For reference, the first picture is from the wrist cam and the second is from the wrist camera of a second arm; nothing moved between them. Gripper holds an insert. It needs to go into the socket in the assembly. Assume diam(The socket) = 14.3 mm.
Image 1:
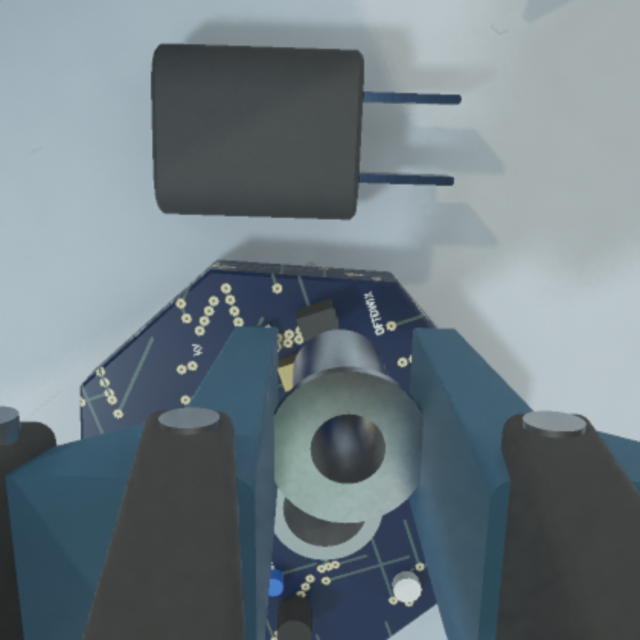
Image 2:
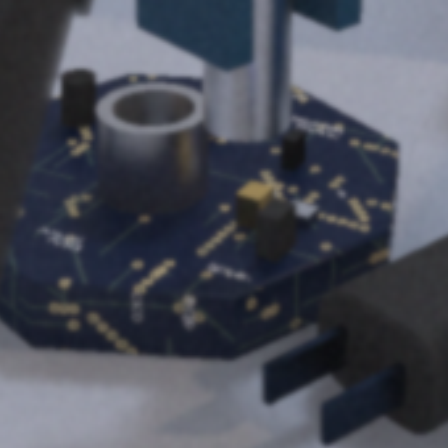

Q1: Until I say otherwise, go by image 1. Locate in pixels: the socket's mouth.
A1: [325, 509]
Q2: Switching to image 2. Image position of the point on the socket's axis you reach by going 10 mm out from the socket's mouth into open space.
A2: [153, 53]
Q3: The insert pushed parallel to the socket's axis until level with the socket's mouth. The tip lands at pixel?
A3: [246, 164]
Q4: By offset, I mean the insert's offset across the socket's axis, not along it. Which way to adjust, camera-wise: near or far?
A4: Far.
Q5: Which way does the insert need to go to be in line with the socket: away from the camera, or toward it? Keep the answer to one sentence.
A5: It needs to go away from the camera.
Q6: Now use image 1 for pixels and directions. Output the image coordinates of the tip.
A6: [338, 375]
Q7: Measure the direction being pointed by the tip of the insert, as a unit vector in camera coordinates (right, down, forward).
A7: [0.00, -0.31, 0.95]
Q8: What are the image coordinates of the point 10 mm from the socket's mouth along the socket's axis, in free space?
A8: [326, 537]
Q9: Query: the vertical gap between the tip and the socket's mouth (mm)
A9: 7.5 mm
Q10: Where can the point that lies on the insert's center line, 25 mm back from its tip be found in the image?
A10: [346, 435]
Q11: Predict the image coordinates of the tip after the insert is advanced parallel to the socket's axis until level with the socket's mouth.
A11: [337, 361]
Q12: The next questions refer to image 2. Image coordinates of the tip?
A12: [246, 121]
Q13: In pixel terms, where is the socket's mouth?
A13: [153, 107]
